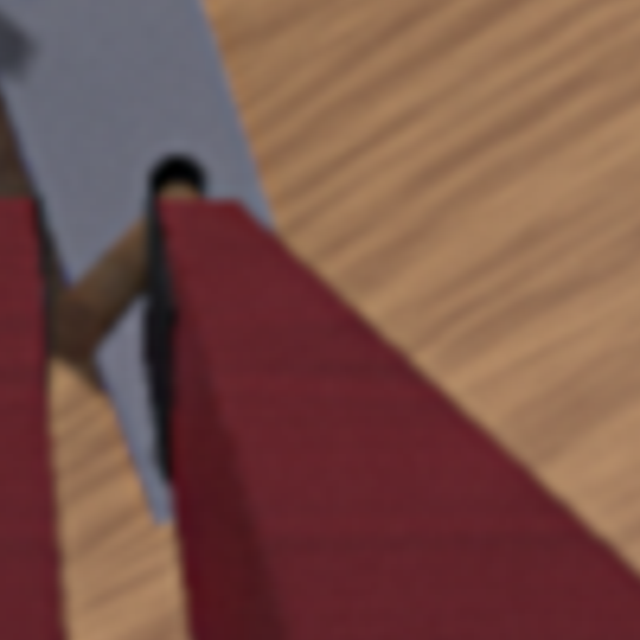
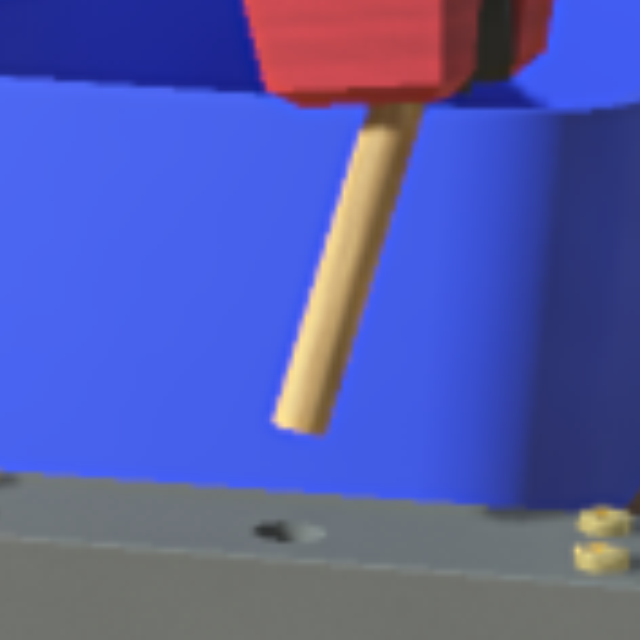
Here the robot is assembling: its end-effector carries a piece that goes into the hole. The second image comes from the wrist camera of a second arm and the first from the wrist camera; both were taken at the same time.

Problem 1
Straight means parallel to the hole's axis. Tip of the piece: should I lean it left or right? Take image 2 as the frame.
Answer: Right.
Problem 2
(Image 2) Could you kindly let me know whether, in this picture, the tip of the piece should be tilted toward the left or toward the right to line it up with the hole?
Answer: The tip should be tilted toward the right.
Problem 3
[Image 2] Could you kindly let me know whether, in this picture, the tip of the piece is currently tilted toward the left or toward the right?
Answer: The tip is tilted toward the left.
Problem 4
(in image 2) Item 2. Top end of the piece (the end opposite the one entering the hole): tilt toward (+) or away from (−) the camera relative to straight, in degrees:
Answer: -10°
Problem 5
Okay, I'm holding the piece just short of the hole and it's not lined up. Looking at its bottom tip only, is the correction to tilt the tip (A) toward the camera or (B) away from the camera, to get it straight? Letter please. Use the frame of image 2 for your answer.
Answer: B
